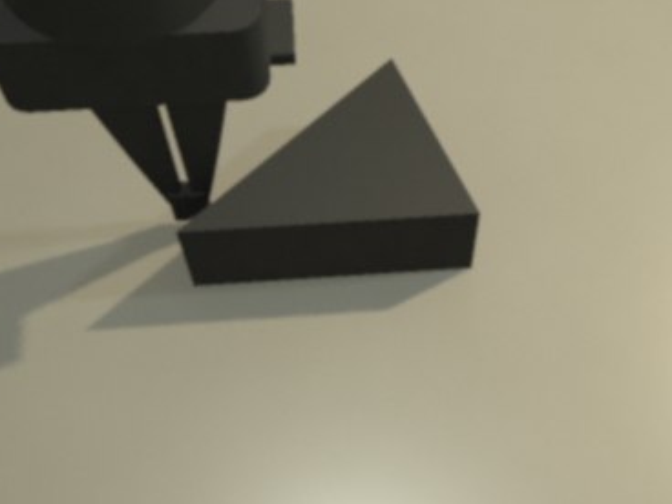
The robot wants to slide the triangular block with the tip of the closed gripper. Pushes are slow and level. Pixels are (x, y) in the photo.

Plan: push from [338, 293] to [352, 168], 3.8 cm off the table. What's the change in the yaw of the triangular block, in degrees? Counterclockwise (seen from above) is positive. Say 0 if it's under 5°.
0
